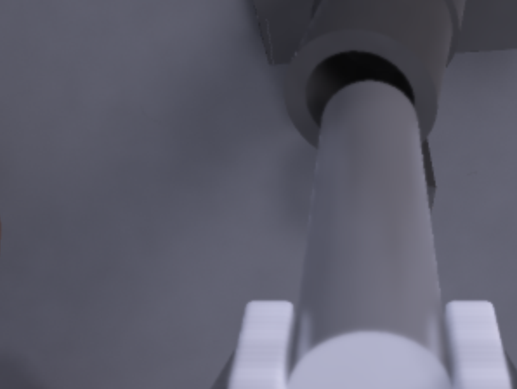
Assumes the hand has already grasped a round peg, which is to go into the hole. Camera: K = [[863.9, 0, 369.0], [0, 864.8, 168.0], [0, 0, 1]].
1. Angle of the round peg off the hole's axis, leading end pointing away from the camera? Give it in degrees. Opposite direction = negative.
12

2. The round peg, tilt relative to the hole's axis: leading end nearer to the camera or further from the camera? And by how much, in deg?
Further, 12°

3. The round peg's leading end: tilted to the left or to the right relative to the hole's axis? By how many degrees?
Left, 6°

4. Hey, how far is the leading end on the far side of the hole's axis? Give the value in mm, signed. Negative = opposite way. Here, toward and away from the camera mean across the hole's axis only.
2.6

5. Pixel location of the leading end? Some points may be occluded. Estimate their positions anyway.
(369, 126)

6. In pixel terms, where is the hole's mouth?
(359, 100)

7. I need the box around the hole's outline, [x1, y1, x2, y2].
[305, 50, 414, 147]

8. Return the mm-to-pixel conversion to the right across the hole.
4.2

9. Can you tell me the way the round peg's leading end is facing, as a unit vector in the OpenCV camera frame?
[0.00, -0.43, 0.90]

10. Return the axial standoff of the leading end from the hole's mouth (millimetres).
5.3 mm

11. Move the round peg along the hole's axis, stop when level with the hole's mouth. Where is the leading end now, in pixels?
(373, 114)
